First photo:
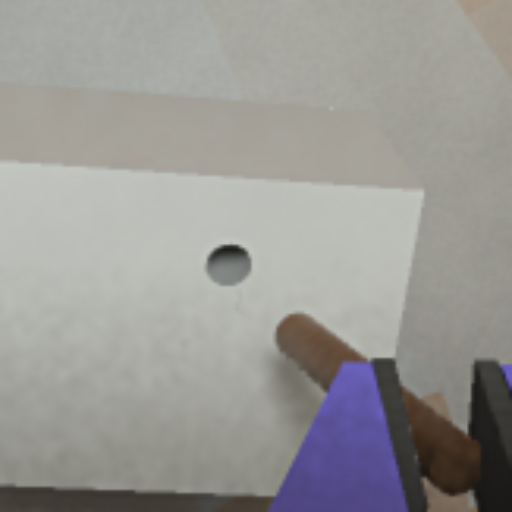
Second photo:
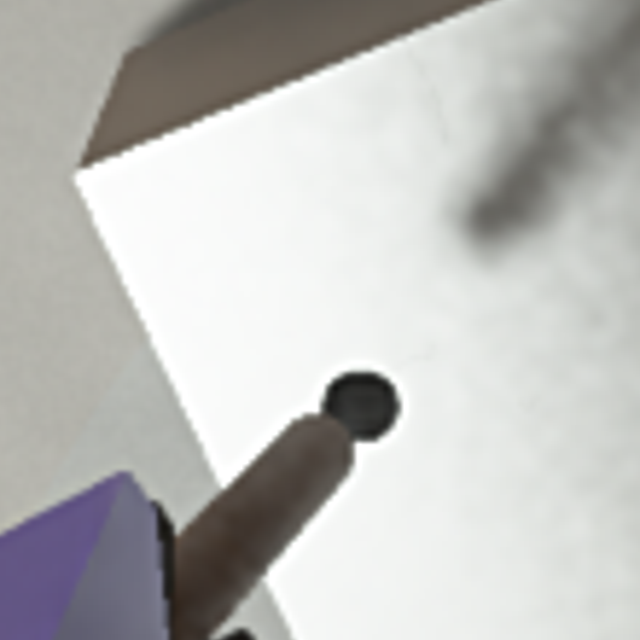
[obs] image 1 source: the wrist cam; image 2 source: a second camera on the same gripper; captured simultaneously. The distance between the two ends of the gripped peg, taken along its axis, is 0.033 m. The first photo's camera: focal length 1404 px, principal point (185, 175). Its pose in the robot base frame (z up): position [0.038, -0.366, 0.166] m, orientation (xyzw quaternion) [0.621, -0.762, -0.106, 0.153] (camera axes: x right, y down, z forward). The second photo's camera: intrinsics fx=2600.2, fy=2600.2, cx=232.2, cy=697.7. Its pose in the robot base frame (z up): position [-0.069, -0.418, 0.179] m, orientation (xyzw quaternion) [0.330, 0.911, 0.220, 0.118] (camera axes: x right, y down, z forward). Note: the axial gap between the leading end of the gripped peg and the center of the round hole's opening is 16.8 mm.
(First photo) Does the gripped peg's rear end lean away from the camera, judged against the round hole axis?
No
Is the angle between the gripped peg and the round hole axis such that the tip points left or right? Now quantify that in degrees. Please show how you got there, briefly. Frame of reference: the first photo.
Tip at (297, 335)
30 mm back along its center line: (438, 450)
If it were straight, that would be at (364, 511)
The difference has a component of 89.9 px right
At about 12.88 px/mm, that's 89.9 / 12.88 = 7.0 mm
Its rear end leans asin(7.0 / 30) = 13° that way, so its tip points left
Answer: 13° left
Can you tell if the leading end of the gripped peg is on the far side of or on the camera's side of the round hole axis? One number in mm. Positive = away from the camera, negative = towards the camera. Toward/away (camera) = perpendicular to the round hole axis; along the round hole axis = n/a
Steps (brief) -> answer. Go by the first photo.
The first photo: tip at (297, 335), round hole at (228, 265)
The second photo: tip at (315, 453), round hole at (360, 406)
Let g be the gap along the axis, d the offset away from the first photo's camera, and s the offset to the right in the first photo
s ≈ 4.2 mm
In the first photo it looks 8.5 mm out along the axis: 0.43 g + 0.9 d - 0.03 s = 8.5
In the second photo it looks 2.8 mm out along the axis: 0.38 g - 0.72 d - 0.58 s = 2.8
Solving: g = 16.8 mm, d = 1.6 mm
Answer: 1.6
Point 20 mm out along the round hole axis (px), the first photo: (256, 351)
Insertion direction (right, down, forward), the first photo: [-0.10, -0.35, 0.93]
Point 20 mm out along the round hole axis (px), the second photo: (351, 543)
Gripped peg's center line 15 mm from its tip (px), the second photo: (235, 539)
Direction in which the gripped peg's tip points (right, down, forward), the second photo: [0.30, -0.37, 0.88]
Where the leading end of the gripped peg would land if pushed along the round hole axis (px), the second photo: (326, 345)
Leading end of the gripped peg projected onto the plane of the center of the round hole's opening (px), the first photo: (270, 264)
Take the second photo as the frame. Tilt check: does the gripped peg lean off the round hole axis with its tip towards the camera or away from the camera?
Away
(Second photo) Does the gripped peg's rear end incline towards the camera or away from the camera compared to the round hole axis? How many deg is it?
5° towards
